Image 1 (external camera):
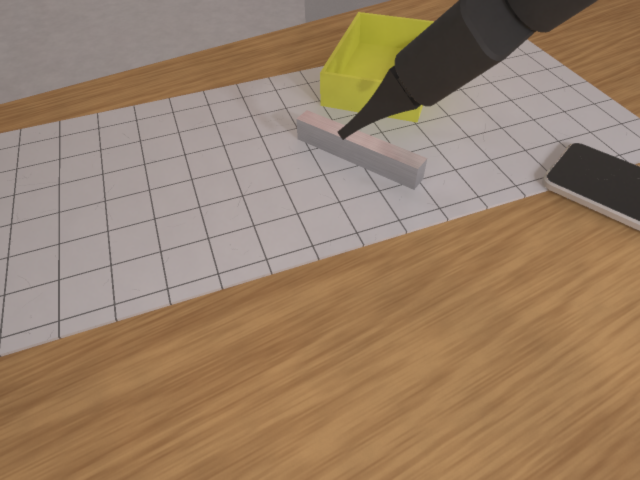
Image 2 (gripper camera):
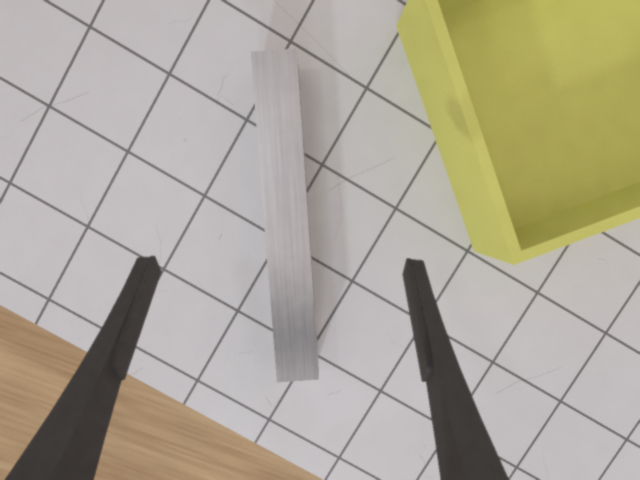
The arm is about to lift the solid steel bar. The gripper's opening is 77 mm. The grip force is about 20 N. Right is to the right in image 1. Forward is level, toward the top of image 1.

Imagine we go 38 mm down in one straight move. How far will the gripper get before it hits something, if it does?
All the way
